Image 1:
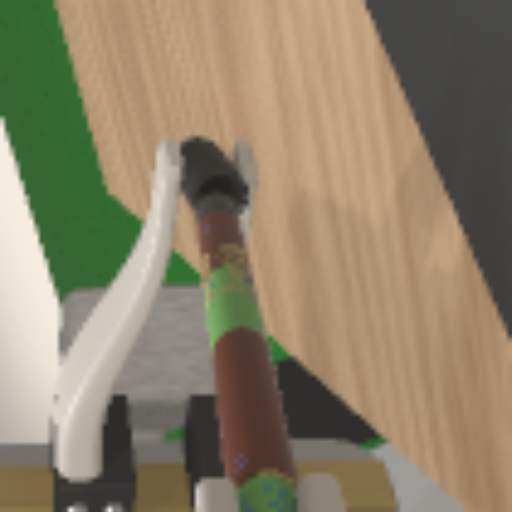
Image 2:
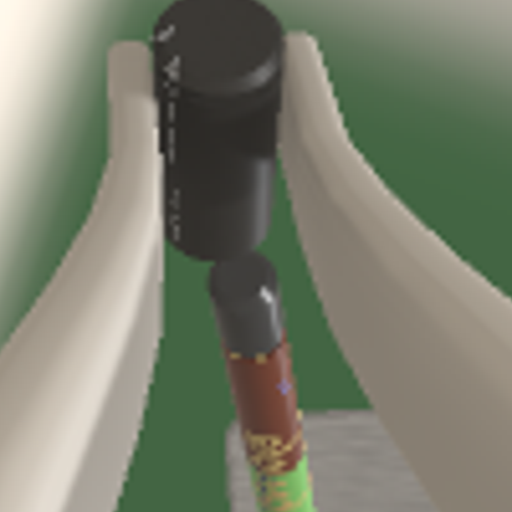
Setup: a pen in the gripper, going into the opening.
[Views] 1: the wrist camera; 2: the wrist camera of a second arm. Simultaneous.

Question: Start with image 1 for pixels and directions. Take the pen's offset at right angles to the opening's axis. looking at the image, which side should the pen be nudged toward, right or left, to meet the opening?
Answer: right
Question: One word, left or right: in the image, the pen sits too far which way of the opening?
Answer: left
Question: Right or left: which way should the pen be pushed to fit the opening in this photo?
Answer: It should be pushed to the right.
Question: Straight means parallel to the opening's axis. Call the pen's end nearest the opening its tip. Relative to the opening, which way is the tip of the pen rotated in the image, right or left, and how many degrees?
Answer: Right, 7.2 degrees
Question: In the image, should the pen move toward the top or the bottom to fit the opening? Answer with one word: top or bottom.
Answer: bottom
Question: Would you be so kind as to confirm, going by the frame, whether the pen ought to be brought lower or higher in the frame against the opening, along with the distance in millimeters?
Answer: Lower, 1.2 mm
